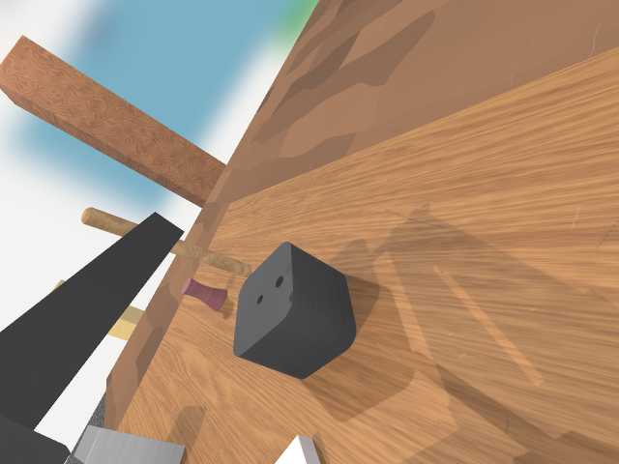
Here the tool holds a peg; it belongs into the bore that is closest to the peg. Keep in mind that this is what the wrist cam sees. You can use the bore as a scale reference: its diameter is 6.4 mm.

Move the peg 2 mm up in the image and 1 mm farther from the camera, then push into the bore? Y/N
No. Swing the peg's back end 6 degrees up in the image and 15 degrees farther from the camera, pivoting on its tip. Then make that move, and slide it straight in.

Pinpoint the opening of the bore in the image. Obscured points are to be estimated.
x=279, y=281

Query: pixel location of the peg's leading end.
x=249, y=271

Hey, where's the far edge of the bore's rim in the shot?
x=276, y=280

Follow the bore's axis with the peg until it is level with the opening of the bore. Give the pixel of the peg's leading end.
x=277, y=286

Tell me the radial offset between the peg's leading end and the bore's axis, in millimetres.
2 mm
